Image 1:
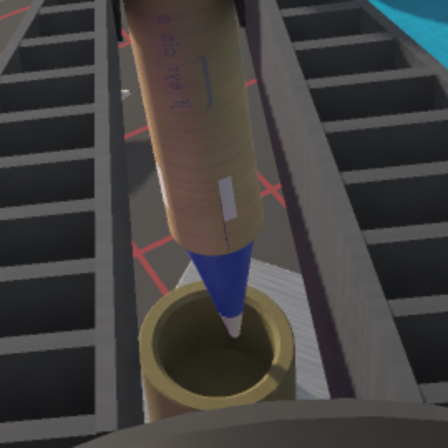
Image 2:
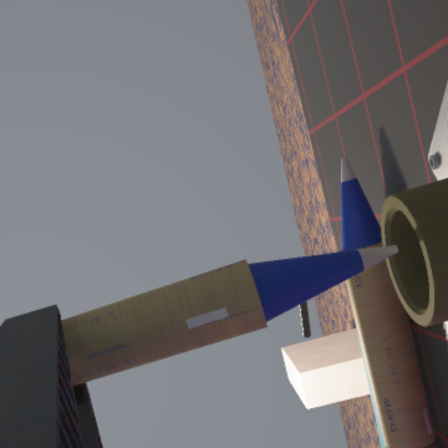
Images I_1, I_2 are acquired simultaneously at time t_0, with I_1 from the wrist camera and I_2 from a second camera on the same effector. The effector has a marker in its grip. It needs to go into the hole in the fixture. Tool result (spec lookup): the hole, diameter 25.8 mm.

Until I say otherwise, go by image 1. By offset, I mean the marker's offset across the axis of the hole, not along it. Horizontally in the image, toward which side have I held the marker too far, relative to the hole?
The right.
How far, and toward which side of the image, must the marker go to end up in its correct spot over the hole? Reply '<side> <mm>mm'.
left 4mm
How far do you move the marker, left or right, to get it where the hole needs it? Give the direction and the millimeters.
4 mm left
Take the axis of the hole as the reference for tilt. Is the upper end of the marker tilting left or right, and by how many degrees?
Left, 3 degrees
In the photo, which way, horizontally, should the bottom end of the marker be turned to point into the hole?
Left
